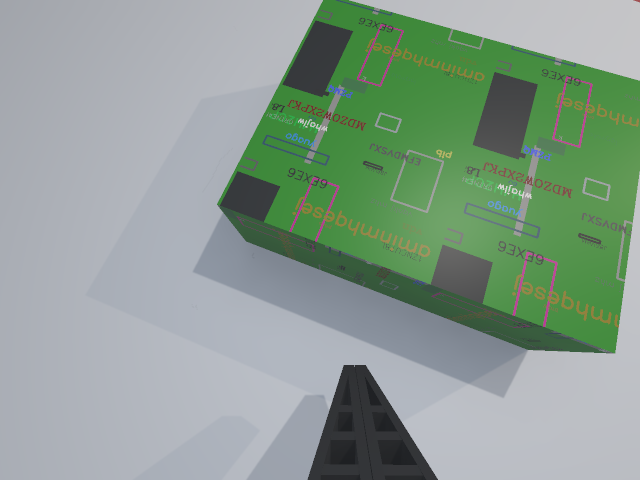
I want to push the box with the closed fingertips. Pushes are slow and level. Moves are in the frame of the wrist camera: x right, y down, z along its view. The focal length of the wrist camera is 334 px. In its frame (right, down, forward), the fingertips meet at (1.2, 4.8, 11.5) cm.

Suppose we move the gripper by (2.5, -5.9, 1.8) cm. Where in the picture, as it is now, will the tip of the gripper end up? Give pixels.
(412, 211)

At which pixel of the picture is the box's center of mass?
(426, 171)

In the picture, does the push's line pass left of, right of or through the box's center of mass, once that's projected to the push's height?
Through it

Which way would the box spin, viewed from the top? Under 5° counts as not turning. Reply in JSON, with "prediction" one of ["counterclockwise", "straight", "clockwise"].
{"prediction": "straight"}

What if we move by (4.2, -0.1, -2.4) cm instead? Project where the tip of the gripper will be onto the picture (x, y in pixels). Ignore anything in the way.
(517, 408)

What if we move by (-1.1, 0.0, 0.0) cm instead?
(323, 377)

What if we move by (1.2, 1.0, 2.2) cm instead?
(378, 380)

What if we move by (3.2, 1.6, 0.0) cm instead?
(446, 423)

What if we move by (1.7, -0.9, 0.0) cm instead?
(403, 350)

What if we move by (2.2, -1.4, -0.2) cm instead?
(421, 339)
